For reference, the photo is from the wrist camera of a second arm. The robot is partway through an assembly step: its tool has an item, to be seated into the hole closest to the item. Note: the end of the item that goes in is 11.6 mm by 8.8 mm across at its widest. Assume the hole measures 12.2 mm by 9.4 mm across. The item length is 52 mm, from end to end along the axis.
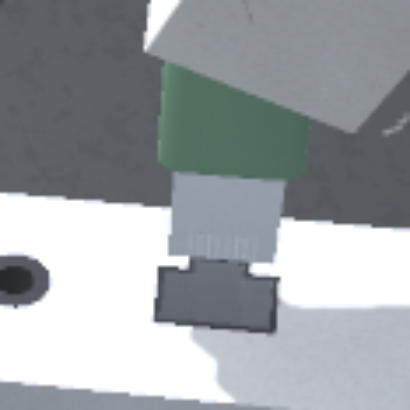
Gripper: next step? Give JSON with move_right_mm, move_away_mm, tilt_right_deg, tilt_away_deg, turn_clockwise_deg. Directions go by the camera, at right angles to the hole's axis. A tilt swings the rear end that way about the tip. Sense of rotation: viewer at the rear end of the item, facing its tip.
{"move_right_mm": 0.1, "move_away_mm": 0.0, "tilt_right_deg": 1, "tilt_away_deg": 0, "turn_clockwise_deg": 0}
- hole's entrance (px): (216, 299)
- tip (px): (222, 239)
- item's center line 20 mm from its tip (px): (236, 104)
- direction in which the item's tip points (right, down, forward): [0.02, 0.61, 0.79]
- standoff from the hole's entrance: 9.8 mm
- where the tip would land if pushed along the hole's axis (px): (215, 299)
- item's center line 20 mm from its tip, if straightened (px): (238, 105)
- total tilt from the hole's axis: 1°
